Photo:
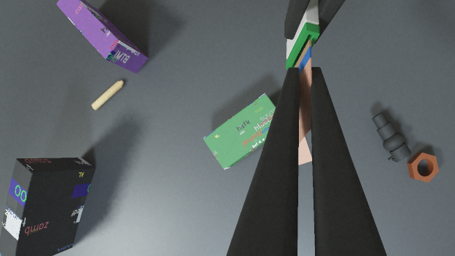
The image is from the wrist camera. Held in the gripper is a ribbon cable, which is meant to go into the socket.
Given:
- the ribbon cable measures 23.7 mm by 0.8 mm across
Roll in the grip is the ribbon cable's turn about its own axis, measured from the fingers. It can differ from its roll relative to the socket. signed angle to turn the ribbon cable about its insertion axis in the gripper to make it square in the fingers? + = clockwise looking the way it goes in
-20°
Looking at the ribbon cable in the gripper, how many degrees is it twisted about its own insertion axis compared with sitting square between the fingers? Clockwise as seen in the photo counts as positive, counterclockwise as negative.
20°
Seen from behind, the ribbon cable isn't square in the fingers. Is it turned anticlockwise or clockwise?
clockwise
